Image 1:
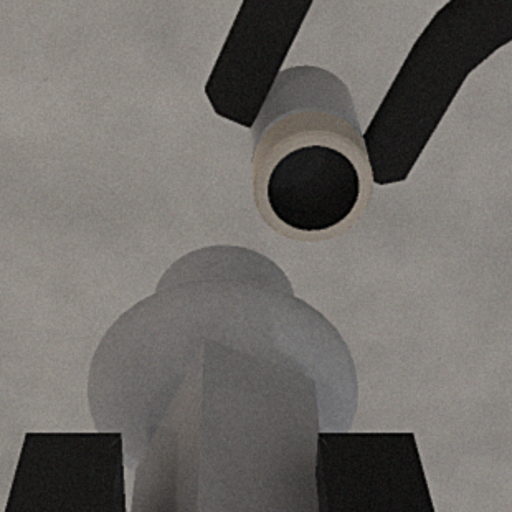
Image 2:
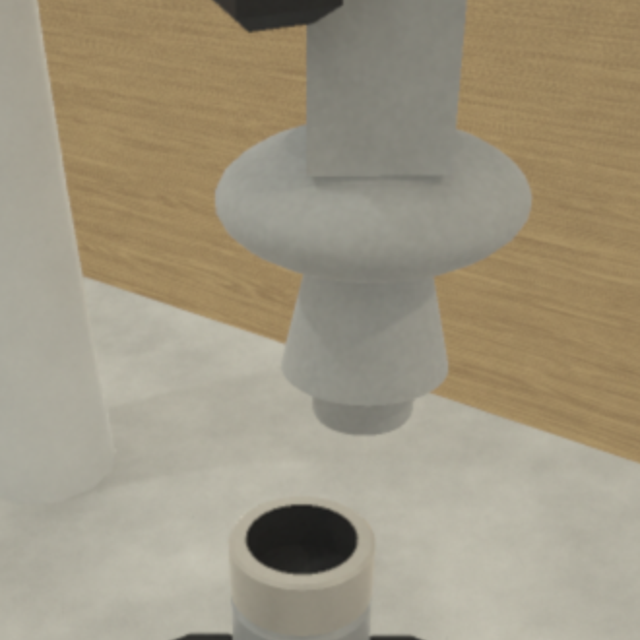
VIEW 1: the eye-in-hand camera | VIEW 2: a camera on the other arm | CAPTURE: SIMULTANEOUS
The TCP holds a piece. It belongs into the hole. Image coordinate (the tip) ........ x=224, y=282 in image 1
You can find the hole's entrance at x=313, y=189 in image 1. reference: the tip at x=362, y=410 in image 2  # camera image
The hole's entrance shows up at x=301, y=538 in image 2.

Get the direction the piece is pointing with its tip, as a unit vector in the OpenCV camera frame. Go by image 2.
[0.02, 0.79, 0.61]
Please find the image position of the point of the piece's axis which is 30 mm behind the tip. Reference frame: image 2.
x=374, y=112
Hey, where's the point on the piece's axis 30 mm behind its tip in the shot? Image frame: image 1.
x=221, y=442
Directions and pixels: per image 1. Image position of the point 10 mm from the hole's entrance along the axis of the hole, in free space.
x=319, y=227
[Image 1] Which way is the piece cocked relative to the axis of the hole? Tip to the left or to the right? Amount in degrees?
Right, 1°
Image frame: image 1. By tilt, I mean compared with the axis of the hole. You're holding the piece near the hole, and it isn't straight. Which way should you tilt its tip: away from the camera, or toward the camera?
away
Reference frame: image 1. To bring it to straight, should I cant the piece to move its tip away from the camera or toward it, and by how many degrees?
Tip away from the camera, 2°
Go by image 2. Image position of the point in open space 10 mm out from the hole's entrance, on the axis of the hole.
x=302, y=455
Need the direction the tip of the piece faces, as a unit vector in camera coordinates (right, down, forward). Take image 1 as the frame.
[0.01, -0.64, 0.77]
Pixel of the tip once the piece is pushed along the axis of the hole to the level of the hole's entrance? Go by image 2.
x=359, y=464
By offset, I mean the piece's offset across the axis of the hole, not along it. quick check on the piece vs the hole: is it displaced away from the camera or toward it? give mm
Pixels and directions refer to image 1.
away from the camera, 8.1 mm
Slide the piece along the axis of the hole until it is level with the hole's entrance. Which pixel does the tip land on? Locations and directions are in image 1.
x=224, y=255
